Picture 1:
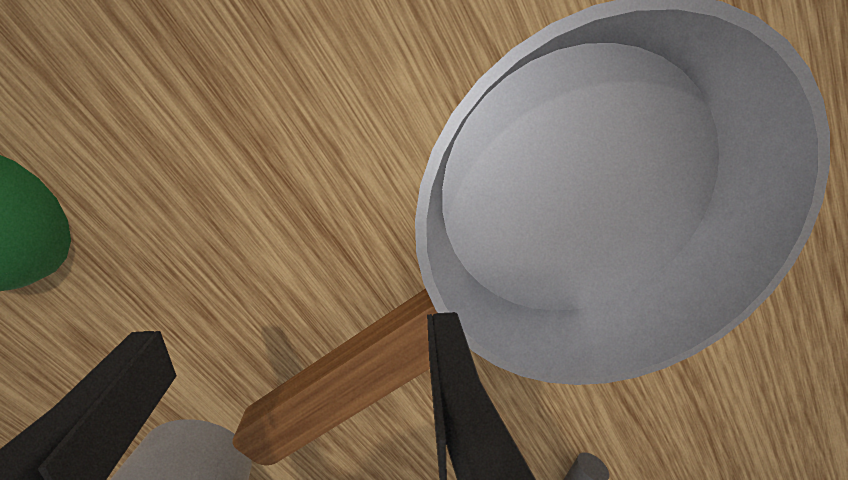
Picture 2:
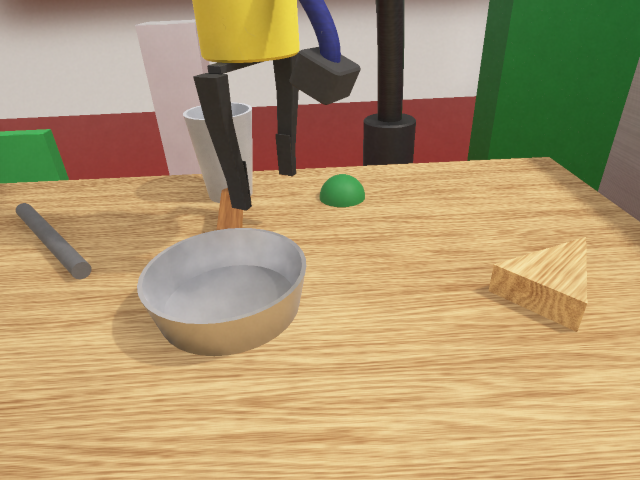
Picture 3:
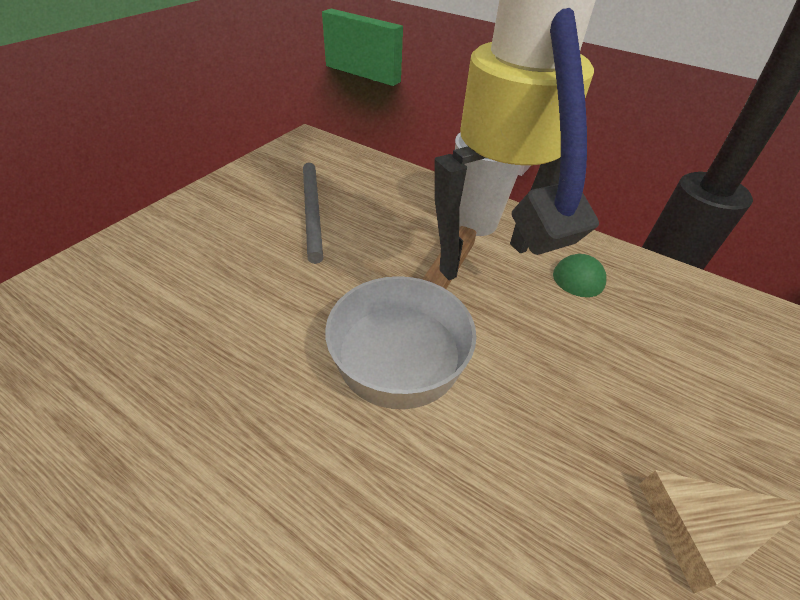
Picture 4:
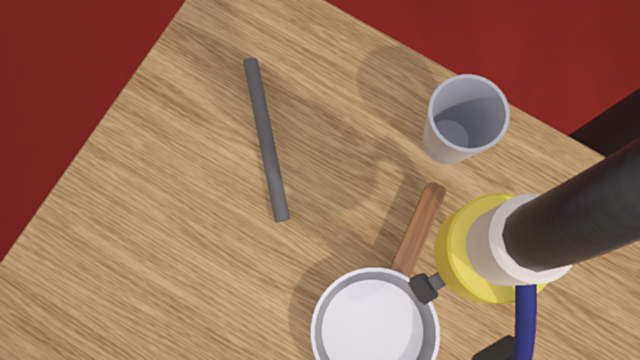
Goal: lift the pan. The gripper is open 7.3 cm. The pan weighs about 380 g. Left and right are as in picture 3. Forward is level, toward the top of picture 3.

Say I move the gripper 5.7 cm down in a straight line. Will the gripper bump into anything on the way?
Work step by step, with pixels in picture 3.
Path of the gripper's tip: (484, 260) to (474, 301)
Height above the table: 6.0 cm to 0.3 cm
After 2.4 cm, a finger hits the pan at (450, 292).
Answer: Yes
